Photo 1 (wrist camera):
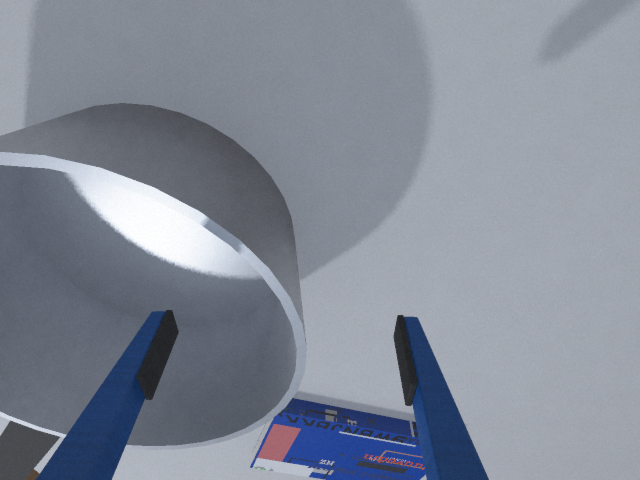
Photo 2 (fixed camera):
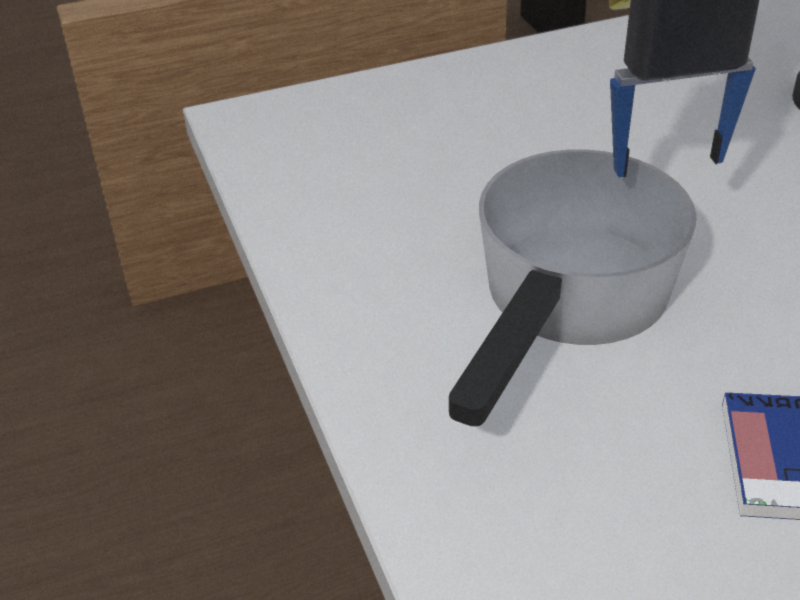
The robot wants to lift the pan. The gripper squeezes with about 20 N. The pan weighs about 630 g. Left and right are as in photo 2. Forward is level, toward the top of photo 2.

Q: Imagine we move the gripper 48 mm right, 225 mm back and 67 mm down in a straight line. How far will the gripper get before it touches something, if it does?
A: About 79 mm
